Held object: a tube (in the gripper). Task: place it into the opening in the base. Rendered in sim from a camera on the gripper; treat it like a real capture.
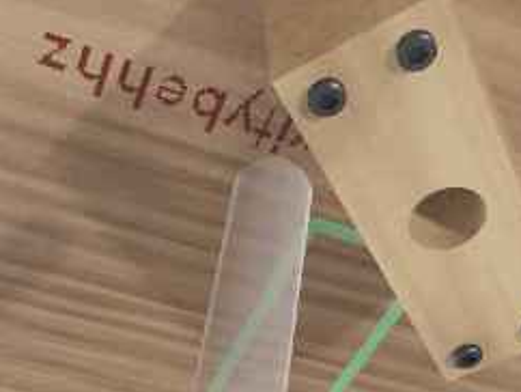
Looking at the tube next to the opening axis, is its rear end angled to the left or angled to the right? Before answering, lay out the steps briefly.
Leading end at (273, 187)
30 mm back along its center line: (248, 338)
If it were straight, that would be at (289, 338)
The difference has a component of 39.9 px to the left
At about 7.92 px/mm, that's 39.9 / 7.92 = 5.0 mm
Its rear end leans asin(5.0 / 30) = 10° that way, so its leading end points to the right
Answer: Left
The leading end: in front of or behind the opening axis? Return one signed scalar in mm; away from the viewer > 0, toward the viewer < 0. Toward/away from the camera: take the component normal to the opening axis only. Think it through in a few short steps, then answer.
Leading end at (273, 187), opening at (447, 219)
Gap along the axis ≈ 2.2 mm
Pushed straight in, it lands at (272, 177)
Its miss has a component of 82.3 px toward the viewer
Scale that way ≈ 5.4 px/mm
Offset = 82.3 / 5.4 = 15.2 mm
Answer: -15.2
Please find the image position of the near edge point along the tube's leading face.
(265, 157)
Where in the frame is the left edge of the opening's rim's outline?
(408, 228)
